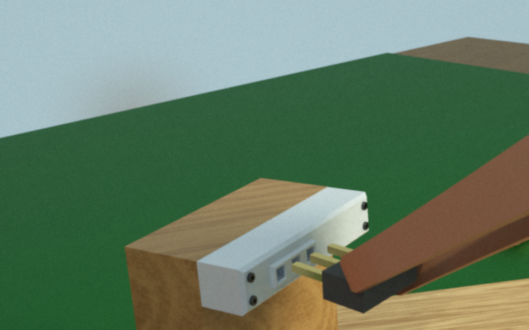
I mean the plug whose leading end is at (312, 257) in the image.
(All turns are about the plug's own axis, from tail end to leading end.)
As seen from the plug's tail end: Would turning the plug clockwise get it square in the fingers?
Yes
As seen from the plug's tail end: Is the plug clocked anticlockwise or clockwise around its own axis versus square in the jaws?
Anticlockwise
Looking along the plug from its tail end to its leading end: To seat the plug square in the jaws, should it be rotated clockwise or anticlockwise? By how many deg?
Clockwise, 27°
